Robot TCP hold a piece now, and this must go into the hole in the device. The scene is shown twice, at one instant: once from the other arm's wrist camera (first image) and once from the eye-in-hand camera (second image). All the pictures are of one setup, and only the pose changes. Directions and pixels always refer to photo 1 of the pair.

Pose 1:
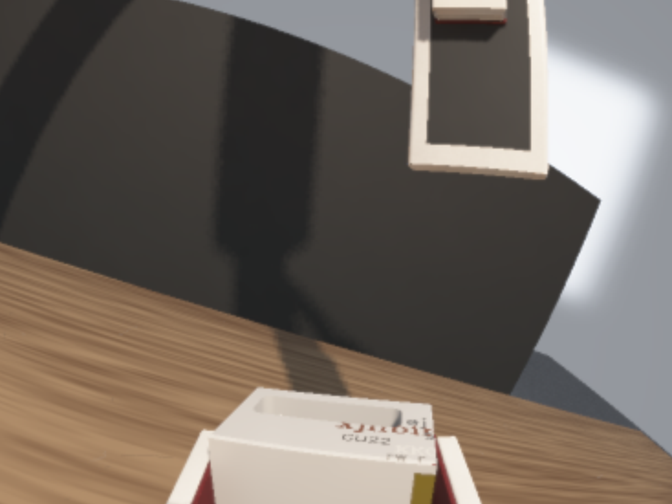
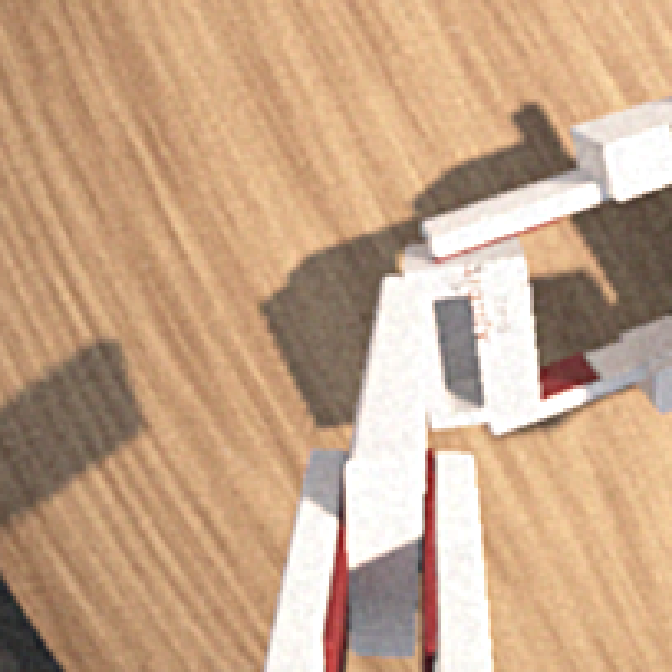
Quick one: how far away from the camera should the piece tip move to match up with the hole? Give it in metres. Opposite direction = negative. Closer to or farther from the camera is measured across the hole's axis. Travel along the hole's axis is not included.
-0.0082

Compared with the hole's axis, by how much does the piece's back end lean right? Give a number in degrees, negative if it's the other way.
1

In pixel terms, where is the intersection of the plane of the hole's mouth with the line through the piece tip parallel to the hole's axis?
[456, 409]

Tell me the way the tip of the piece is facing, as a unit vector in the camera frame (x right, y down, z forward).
[-0.06, 0.98, 0.20]

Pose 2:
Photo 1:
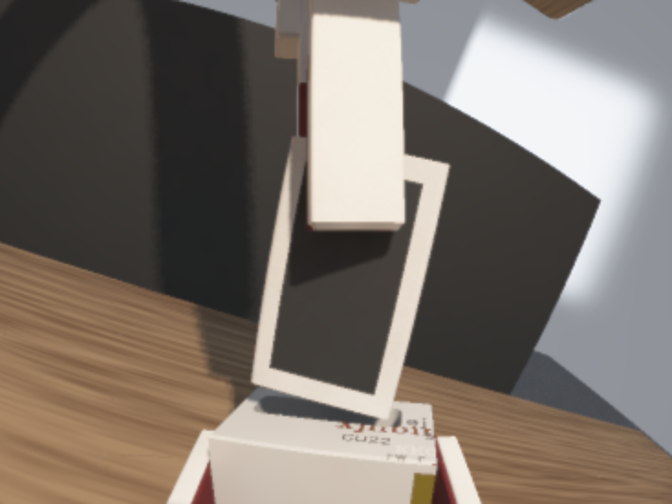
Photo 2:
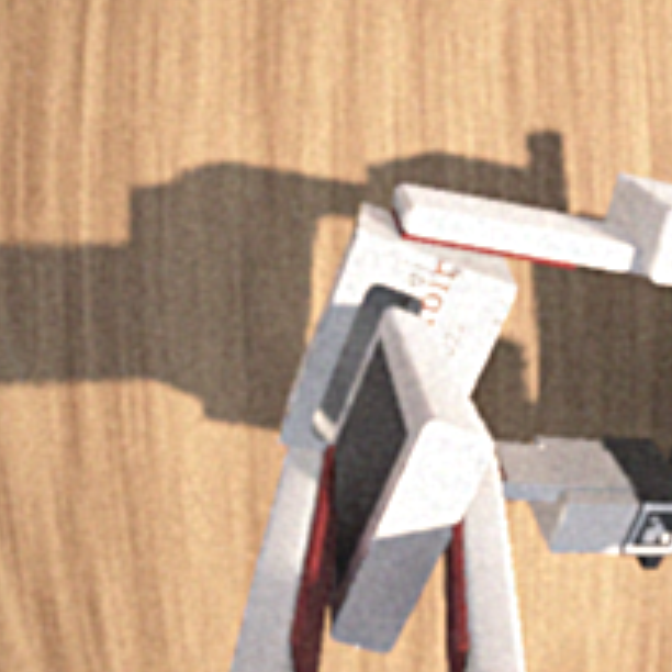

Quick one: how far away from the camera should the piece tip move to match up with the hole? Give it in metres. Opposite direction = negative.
0.0023

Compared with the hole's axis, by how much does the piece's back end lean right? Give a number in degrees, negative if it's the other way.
9

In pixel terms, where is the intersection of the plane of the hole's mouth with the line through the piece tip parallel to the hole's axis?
[320, 414]

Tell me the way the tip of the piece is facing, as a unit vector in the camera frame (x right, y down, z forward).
[-0.20, 0.94, 0.27]

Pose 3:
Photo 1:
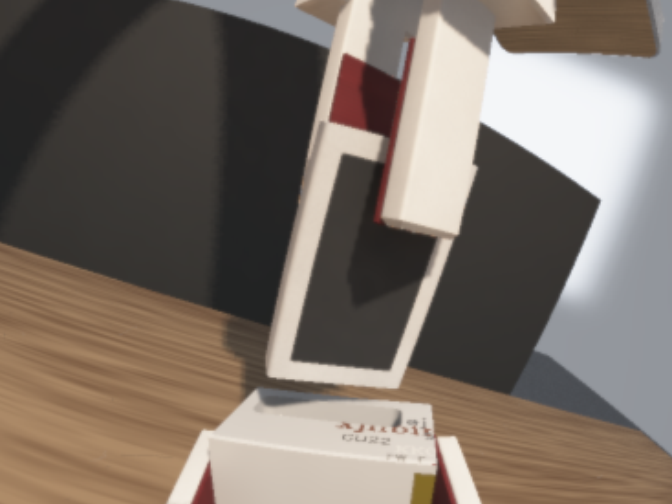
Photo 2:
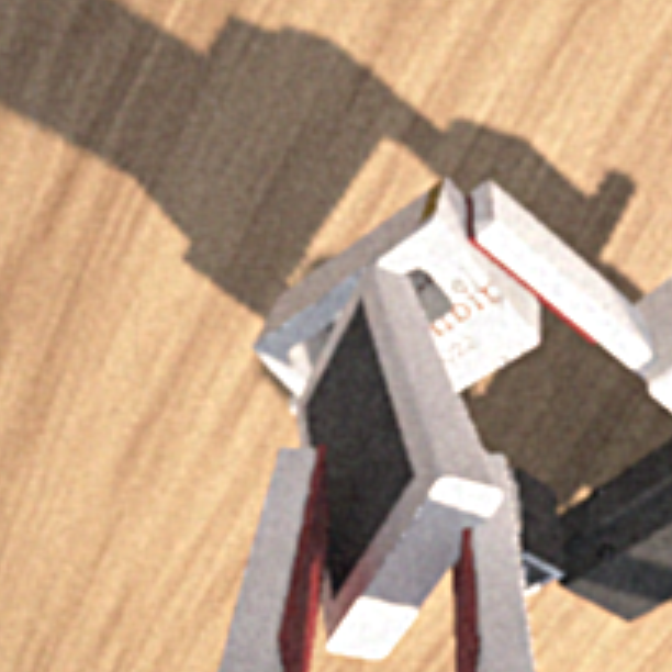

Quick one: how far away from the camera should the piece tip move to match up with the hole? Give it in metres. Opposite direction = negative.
-0.0027

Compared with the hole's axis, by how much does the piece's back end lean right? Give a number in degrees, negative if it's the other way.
12

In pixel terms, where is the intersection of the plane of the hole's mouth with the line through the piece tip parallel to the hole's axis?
[331, 406]

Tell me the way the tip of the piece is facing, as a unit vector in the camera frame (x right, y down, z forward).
[-0.26, 0.87, 0.43]
